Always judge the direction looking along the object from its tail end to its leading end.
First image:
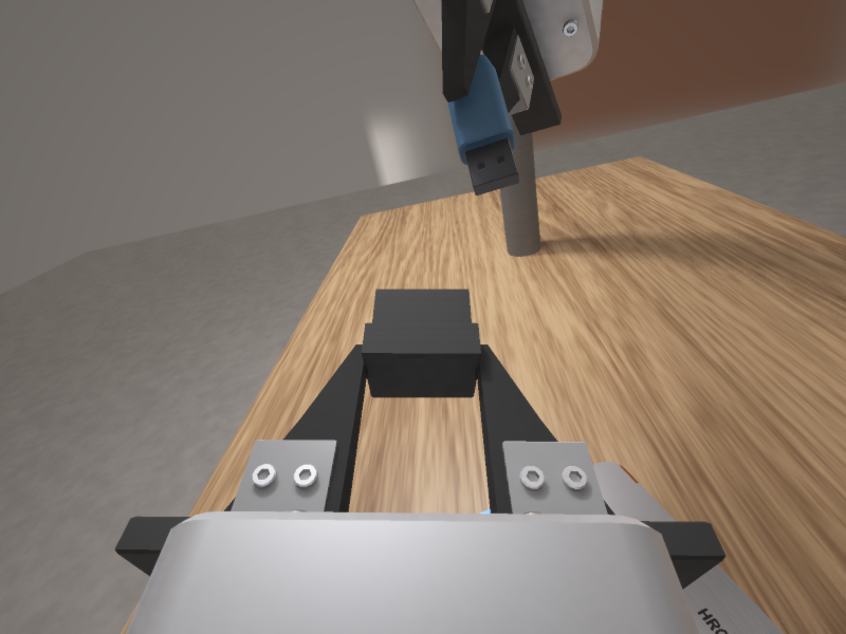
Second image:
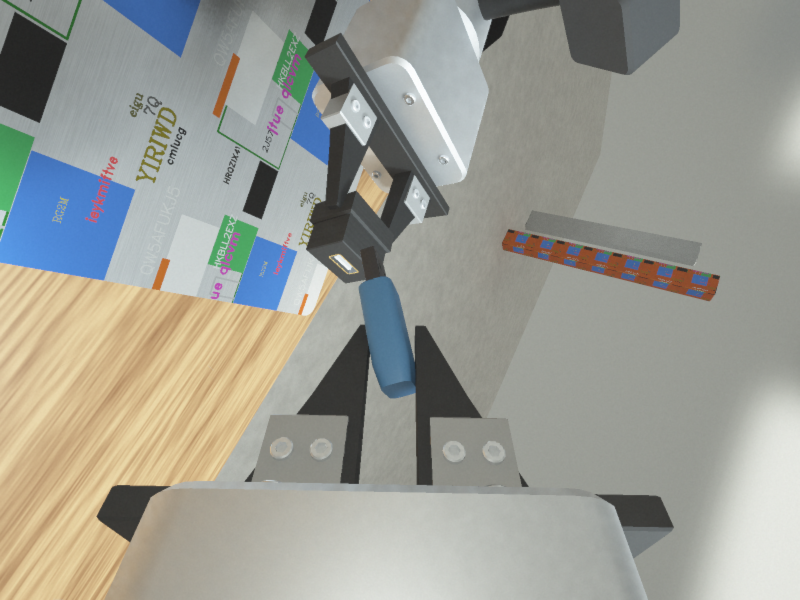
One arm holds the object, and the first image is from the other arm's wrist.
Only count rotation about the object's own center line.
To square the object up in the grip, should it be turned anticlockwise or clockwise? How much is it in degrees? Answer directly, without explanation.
13 degrees clockwise
